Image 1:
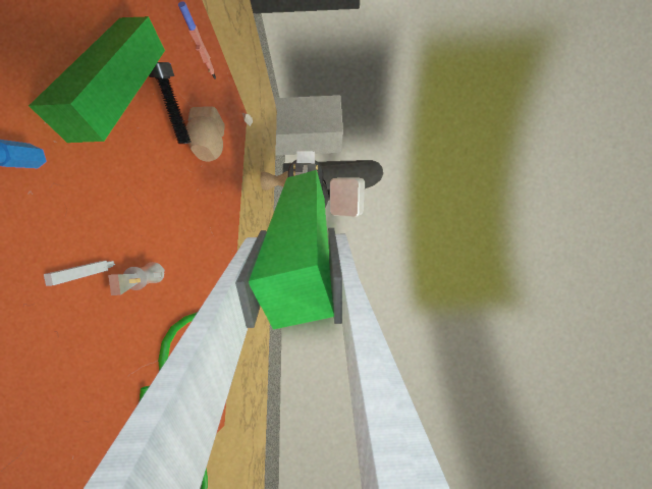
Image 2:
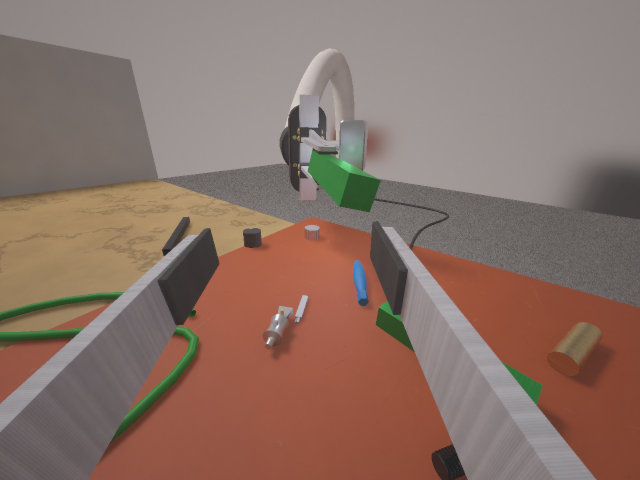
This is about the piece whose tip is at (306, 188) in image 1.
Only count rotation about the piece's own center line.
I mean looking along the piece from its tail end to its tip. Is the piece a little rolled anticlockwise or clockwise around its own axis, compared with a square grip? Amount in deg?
Anticlockwise, 13 degrees

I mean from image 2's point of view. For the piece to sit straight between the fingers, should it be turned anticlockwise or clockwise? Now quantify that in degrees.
Anticlockwise, 13 degrees

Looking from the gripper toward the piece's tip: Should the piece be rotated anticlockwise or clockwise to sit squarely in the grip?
Clockwise

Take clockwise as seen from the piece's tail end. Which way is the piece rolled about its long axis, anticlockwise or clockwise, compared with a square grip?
Anticlockwise
